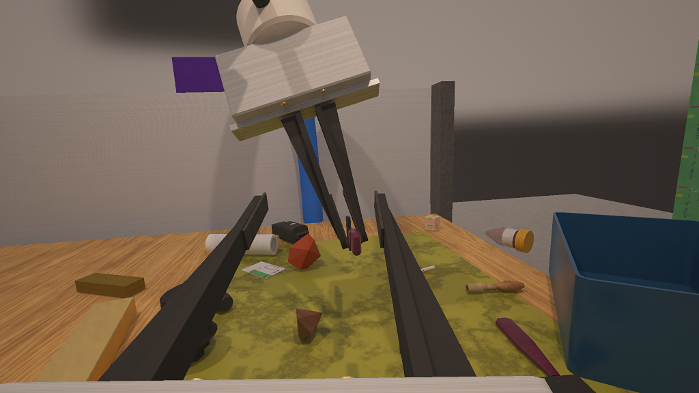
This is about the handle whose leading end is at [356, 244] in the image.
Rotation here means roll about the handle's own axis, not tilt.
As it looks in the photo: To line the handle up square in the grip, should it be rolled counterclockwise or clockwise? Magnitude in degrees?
counterclockwise, 16 degrees
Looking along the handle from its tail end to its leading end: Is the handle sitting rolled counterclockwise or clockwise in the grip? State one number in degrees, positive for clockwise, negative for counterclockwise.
-16
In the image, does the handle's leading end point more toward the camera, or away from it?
toward
